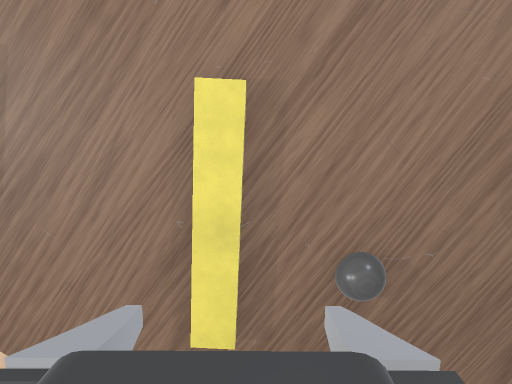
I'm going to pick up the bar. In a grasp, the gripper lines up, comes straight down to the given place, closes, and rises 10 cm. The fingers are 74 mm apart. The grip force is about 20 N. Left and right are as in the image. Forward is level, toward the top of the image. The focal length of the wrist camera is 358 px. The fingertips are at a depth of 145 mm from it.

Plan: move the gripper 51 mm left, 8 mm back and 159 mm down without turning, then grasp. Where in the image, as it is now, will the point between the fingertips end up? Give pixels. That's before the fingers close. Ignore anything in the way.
(186, 223)

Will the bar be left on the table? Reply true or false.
true

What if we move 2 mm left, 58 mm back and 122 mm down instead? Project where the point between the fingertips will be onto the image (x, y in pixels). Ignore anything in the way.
(242, 298)

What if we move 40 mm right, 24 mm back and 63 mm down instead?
(309, 295)

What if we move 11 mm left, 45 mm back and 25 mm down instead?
(216, 369)

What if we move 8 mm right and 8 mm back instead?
(253, 332)
